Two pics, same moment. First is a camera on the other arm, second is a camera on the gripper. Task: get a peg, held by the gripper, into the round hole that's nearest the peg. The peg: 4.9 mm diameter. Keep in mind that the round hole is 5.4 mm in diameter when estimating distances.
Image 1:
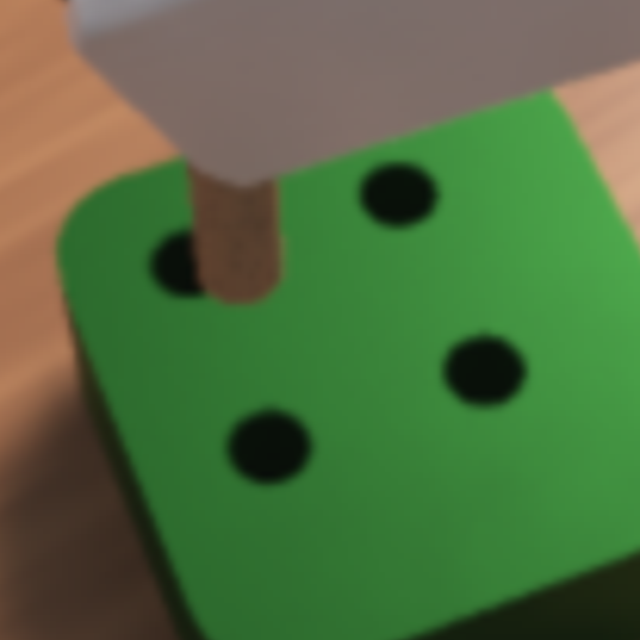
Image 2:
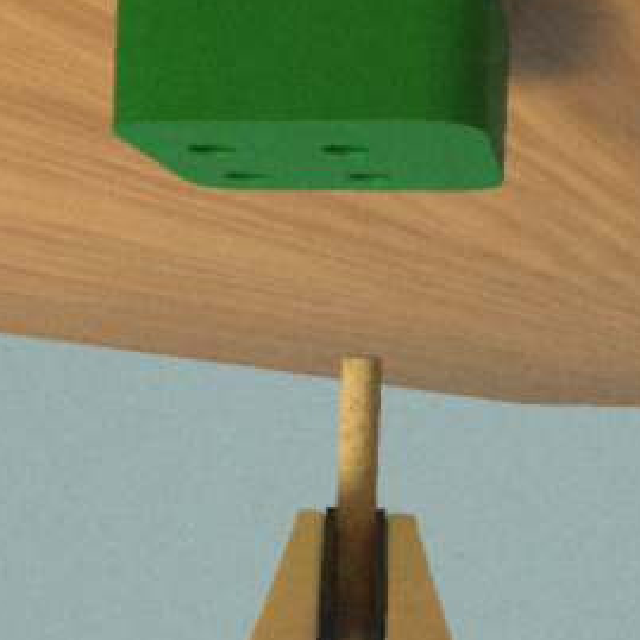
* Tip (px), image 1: (241, 272)
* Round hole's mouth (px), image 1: (268, 446)
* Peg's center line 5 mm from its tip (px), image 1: (237, 224)
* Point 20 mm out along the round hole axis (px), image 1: (256, 285)
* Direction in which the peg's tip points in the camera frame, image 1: [-0.06, 0.52, 0.85]
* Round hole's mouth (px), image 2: (369, 177)
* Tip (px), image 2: (362, 357)
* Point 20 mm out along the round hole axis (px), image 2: (363, 343)
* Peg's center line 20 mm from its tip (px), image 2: (356, 520)
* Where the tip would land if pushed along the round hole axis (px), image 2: (369, 179)
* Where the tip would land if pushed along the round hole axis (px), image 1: (256, 448)

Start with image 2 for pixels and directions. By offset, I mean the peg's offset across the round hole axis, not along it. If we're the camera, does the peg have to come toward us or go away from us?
toward us

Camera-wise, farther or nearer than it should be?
Farther

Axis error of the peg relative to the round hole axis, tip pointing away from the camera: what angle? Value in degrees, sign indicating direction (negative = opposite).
0
